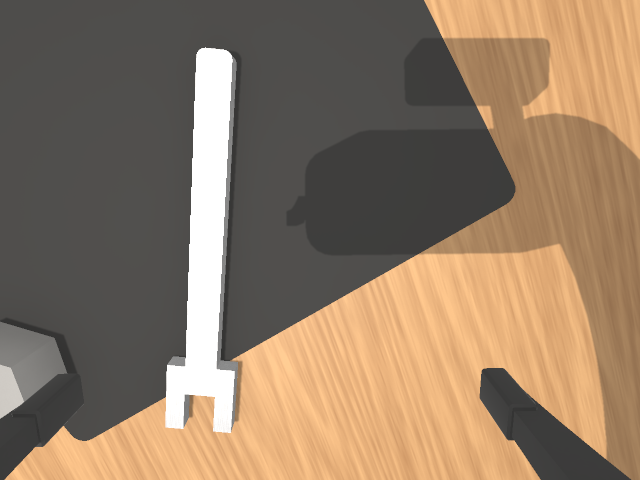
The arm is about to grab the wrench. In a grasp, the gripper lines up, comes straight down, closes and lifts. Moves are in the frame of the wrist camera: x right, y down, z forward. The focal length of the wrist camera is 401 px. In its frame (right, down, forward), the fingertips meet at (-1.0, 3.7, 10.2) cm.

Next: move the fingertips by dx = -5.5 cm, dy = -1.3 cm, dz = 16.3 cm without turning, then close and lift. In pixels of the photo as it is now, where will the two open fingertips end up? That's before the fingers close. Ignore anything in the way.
(144, 278) and (297, 276)

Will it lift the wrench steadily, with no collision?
Yes.
